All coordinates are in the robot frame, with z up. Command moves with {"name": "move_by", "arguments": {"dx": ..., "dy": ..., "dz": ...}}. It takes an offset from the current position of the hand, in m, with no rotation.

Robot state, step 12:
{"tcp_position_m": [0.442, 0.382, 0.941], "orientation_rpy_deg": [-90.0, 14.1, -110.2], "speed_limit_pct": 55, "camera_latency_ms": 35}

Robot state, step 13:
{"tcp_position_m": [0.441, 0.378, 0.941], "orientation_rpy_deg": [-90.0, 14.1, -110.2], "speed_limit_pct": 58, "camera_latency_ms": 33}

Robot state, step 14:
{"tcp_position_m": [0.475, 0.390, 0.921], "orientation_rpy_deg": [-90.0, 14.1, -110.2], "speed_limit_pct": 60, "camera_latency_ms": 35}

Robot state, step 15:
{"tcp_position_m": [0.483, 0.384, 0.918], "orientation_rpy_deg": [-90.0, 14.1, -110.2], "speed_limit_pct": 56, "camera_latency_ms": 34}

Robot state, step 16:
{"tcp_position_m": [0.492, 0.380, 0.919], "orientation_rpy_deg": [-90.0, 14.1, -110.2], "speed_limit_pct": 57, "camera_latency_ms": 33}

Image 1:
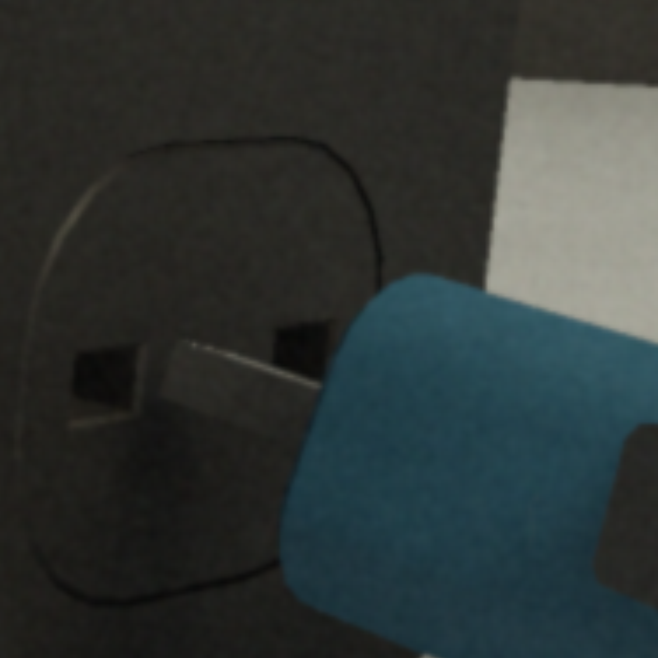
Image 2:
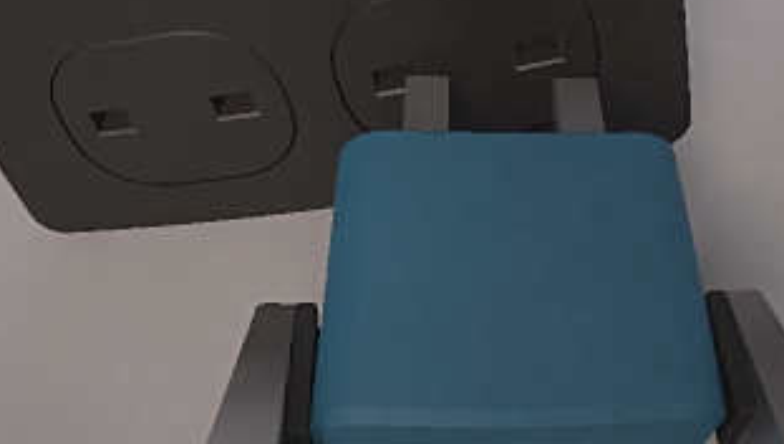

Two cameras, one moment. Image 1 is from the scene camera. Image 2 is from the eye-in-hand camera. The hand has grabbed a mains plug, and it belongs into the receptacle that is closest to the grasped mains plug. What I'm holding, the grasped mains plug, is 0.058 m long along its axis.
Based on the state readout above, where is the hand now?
[0.492, 0.380, 0.919]

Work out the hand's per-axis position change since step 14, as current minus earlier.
[0.017, -0.010, -0.002]

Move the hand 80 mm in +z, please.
{"name": "move_by", "arguments": {"dx": 0.000, "dy": 0.000, "dz": 0.080}}
